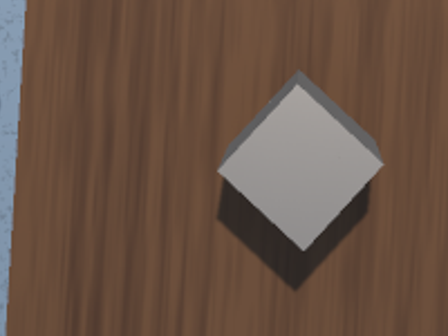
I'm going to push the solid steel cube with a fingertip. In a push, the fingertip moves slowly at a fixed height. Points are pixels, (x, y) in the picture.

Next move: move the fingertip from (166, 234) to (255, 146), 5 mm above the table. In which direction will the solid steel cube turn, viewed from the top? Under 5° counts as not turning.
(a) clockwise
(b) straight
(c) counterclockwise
a
